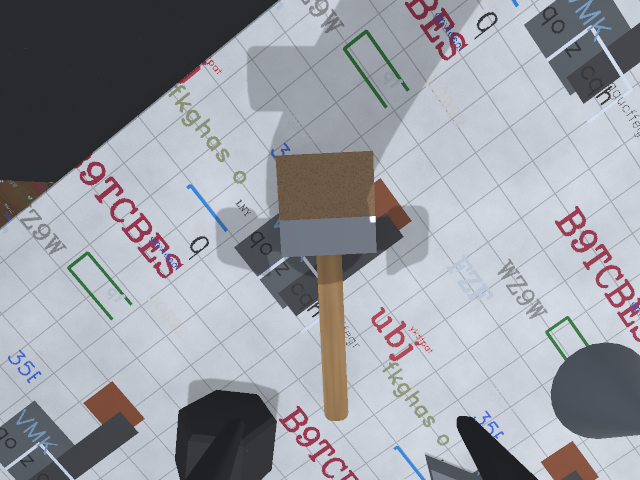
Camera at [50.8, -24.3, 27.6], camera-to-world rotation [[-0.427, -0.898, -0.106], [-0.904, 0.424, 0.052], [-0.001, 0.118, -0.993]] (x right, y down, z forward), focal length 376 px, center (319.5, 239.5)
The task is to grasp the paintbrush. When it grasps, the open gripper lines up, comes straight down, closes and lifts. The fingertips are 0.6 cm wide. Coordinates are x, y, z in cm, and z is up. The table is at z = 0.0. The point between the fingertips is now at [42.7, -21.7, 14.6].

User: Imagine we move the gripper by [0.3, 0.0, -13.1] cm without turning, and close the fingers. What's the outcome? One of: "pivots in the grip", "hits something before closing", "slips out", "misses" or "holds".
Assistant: misses

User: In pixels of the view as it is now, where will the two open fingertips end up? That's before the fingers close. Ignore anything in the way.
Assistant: [279, 310] and [389, 309]
